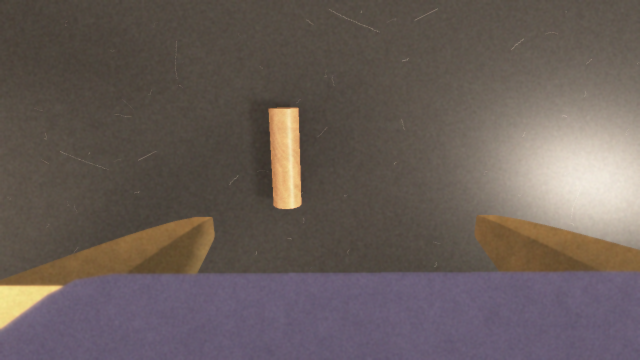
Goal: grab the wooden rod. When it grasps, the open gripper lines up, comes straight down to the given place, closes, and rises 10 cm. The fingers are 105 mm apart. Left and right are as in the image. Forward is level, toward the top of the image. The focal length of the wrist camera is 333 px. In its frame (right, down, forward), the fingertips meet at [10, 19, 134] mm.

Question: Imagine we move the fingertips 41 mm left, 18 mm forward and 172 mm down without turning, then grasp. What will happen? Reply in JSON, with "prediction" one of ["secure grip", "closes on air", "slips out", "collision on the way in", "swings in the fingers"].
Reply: {"prediction": "secure grip"}
